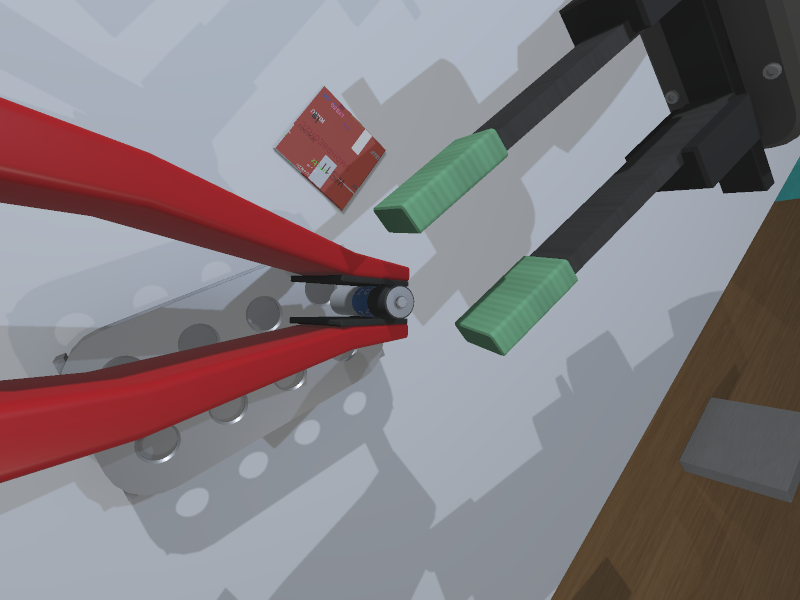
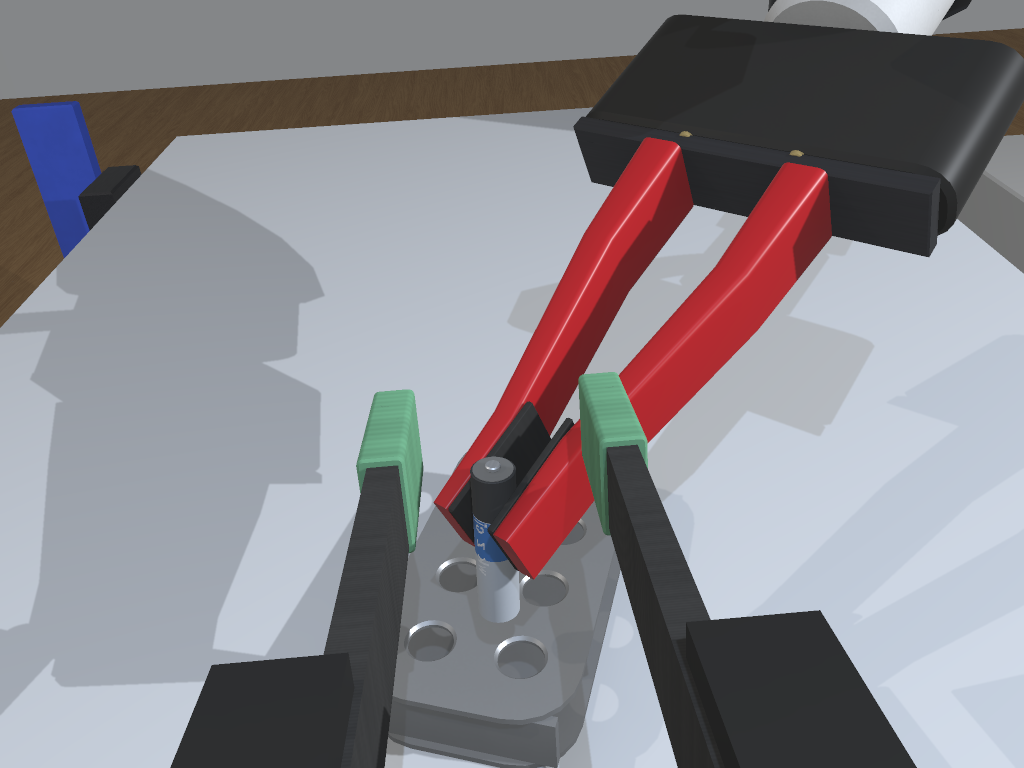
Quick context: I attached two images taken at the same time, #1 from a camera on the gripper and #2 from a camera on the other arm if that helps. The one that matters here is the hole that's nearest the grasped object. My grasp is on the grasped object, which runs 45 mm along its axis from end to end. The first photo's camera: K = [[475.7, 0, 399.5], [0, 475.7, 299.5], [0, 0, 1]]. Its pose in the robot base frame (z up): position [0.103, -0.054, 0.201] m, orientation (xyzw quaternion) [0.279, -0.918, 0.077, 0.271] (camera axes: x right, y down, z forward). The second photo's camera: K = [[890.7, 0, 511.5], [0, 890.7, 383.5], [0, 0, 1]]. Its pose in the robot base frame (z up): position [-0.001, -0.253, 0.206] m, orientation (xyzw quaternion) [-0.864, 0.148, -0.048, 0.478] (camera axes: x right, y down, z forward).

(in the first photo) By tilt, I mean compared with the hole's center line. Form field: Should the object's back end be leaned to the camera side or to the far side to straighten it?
The back end should be leaned 3° to the far side.

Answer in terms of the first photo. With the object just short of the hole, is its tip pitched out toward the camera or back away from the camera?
Back away from the camera

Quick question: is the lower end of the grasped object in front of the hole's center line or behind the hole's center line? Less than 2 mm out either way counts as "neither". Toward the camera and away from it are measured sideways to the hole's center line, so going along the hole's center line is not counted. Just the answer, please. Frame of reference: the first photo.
neither

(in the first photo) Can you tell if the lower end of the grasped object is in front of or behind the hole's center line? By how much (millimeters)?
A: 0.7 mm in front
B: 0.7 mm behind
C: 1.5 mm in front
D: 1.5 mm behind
D

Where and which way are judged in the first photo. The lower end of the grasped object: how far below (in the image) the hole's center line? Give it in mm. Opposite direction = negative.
4.7

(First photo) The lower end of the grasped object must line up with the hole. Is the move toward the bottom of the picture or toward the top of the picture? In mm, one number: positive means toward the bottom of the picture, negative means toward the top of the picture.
-4.7

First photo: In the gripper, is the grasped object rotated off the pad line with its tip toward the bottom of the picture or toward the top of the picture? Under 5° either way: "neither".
neither
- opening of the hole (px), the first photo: (321, 289)
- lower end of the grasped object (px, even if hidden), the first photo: (342, 301)
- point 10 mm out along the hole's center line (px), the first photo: (331, 288)
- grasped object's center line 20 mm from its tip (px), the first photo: (365, 301)
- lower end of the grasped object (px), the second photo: (499, 608)
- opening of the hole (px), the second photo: (521, 656)
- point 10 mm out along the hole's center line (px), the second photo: (518, 630)
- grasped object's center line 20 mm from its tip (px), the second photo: (496, 548)
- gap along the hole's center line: 16.4 mm
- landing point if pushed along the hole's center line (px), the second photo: (503, 652)
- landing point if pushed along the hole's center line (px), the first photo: (324, 300)
